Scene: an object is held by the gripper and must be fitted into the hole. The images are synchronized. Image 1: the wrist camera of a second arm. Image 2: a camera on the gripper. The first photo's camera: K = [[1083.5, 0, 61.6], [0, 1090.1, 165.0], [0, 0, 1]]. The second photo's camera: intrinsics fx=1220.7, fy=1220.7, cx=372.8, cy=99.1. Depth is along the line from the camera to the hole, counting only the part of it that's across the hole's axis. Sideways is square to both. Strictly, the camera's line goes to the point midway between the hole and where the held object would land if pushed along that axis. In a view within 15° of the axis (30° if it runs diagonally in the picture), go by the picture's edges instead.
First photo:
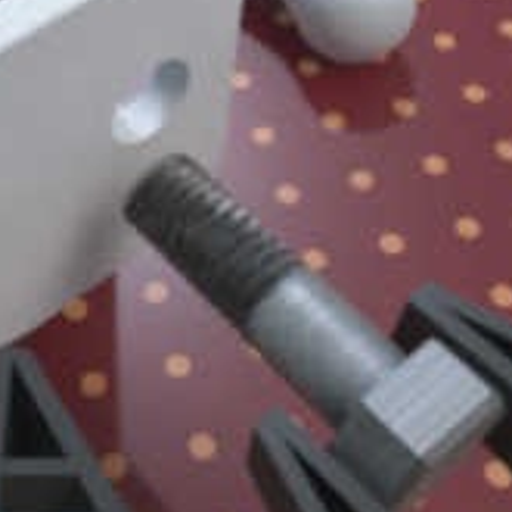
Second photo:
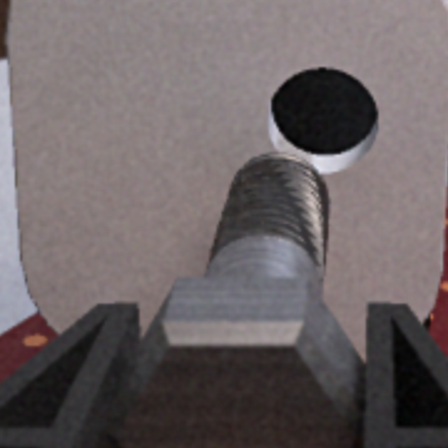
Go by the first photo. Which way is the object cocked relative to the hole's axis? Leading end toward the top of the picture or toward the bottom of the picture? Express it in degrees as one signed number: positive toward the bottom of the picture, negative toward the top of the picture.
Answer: 0

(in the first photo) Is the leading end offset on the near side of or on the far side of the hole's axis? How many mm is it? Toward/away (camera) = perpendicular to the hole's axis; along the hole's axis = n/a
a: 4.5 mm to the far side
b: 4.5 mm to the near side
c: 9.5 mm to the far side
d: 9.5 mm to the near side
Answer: a

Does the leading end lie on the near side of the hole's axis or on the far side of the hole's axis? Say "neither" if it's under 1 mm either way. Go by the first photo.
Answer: far side
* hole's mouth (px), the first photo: [151, 102]
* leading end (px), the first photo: [155, 186]
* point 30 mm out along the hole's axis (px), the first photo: [321, 256]
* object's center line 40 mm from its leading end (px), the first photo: [389, 411]
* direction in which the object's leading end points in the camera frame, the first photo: [-0.61, -0.62, 0.50]
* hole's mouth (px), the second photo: [322, 121]
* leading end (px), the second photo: [279, 198]
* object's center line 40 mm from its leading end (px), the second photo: [245, 383]
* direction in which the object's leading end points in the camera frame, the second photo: [0.00, -0.31, 0.95]
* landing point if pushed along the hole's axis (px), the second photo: [283, 178]
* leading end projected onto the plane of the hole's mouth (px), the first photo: [123, 155]

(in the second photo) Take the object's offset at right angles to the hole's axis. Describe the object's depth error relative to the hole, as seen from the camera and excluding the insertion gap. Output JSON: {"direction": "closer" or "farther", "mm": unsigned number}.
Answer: {"direction": "farther", "mm": 8.0}

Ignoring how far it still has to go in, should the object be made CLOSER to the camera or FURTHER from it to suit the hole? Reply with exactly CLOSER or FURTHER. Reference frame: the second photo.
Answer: CLOSER

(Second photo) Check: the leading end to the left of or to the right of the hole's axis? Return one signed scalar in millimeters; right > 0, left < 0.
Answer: -3.6

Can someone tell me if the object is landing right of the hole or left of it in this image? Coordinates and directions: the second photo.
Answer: It's landing left of it.
